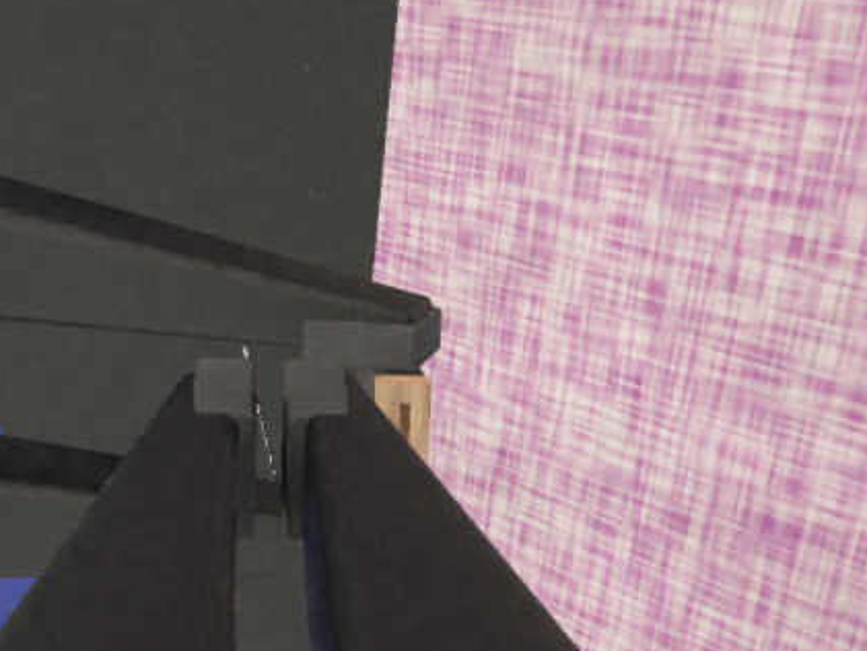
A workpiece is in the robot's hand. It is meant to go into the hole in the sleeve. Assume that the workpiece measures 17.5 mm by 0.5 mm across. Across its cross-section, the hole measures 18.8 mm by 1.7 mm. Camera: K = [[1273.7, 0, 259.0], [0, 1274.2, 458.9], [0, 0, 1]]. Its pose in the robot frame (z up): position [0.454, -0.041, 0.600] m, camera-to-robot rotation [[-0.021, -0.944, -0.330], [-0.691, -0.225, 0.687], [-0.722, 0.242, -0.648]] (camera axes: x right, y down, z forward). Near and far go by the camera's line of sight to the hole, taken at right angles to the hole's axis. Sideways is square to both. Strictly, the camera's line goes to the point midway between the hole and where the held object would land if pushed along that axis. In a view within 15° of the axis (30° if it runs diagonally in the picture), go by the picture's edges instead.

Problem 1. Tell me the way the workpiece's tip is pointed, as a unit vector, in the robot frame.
[-0.12, 0.75, -0.65]
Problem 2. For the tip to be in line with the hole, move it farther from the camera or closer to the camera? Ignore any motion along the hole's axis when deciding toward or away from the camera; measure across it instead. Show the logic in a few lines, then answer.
Tip at [258, 403], hole at [402, 462]
Gap along the axis ≈ 2.9 mm
Pushed straight in, it lands at [257, 398]
Its miss has a component of 114.6 px closer to the camera
Scale that way ≈ 6.16 px/mm
Offset = 114.6 / 6.16 = 18.6 mm
Answer: Farther
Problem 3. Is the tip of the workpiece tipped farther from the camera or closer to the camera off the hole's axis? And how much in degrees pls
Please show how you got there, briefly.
If it were straight, the workpiece would be seen about 17° from end-on
It's seen about 10° from end-on
Its back end leans 17 - 10 = 7° closer to the camera, so its tip points farther from the camera
Answer: Farther, 7°
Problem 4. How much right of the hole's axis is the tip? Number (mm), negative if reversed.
-16.8
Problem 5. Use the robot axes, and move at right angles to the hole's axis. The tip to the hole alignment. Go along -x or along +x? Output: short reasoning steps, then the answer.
Move right ≈ 16.8 mm, along [0.36, -0.59, -0.72]
Move farther from the camera ≈ 18.6 mm, along [-0.93, -0.23, -0.28]
x: 16.8 × 0.36 + 18.6 × -0.93 = -11.3 mm
Answer: -x
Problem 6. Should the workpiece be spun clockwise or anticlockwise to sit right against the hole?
clockwise
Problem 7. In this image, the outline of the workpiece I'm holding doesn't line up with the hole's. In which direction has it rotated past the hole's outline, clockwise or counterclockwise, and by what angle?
Counterclockwise, 14°.
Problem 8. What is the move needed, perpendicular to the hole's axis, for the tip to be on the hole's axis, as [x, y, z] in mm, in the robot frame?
[-11.3, -14.3, -17.3]
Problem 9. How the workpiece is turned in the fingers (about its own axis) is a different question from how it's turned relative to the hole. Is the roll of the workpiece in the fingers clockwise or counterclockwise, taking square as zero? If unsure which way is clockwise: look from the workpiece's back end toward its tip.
Counterclockwise
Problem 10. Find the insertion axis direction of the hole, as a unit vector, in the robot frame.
[0.00, 0.77, -0.64]
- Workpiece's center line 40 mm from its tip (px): [273, 459]
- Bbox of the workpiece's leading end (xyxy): [243, 348, 273, 458]
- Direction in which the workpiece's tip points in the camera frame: [-0.04, -0.21, 0.98]
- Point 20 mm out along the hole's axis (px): [428, 509]
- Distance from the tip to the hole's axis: 25.1 mm
